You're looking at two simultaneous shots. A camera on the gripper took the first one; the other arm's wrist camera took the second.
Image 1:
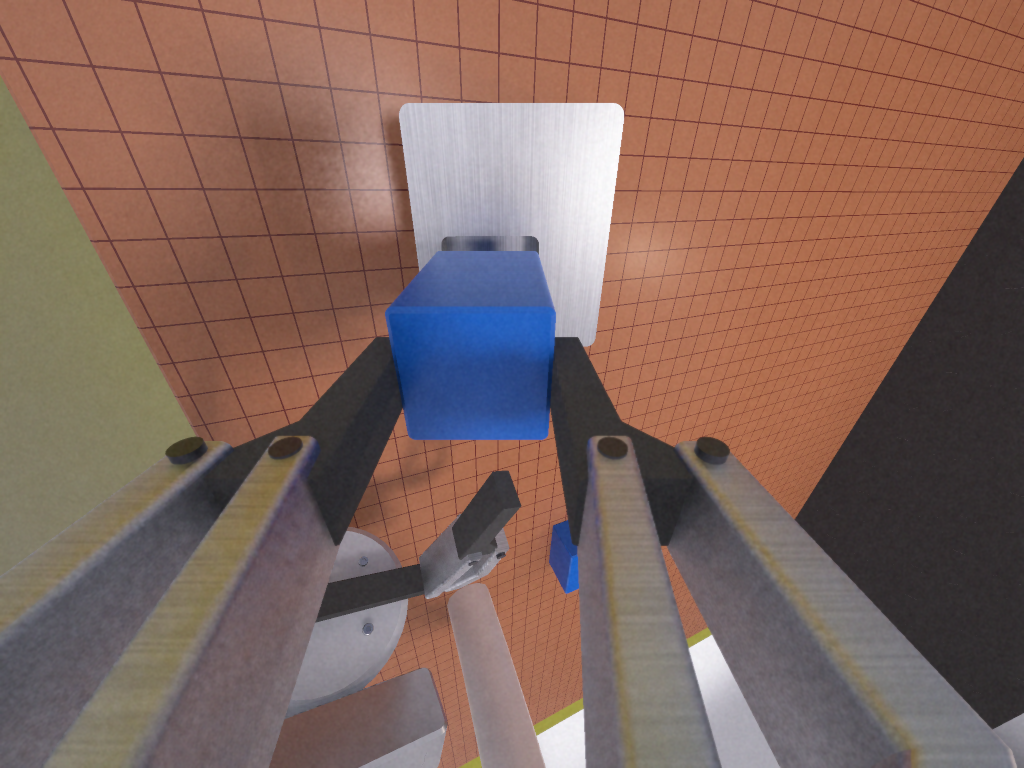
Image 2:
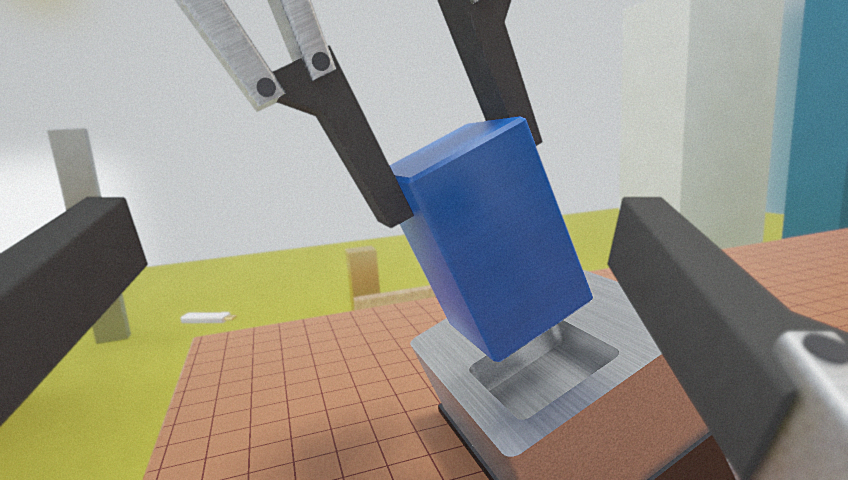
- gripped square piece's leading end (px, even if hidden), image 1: (488, 300)
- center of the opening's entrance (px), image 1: (491, 285)
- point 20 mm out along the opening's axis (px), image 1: (489, 299)
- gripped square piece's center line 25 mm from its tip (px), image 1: (484, 324)
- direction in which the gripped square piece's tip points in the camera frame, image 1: [0.00, -0.51, 0.86]
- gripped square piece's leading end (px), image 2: (516, 313)
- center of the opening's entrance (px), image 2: (538, 361)
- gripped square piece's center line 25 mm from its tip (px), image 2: (489, 252)
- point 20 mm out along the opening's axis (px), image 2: (518, 316)
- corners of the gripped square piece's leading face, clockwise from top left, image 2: (452, 324), (530, 274), (591, 301), (499, 362)
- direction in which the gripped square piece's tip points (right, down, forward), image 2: [0.42, 0.85, 0.32]
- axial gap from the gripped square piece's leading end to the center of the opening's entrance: 21 mm
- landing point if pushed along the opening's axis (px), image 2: (537, 361)
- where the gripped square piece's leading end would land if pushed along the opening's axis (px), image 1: (490, 285)
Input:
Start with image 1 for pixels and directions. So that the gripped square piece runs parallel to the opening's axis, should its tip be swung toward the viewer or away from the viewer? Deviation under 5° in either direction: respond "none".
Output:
none
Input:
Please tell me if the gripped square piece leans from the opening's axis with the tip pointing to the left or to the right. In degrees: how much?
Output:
1° right
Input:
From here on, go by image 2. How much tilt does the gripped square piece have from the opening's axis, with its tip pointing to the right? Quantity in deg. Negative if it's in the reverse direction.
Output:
1
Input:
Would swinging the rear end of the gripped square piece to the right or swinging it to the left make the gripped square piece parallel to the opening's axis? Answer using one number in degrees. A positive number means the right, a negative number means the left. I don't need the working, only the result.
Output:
1
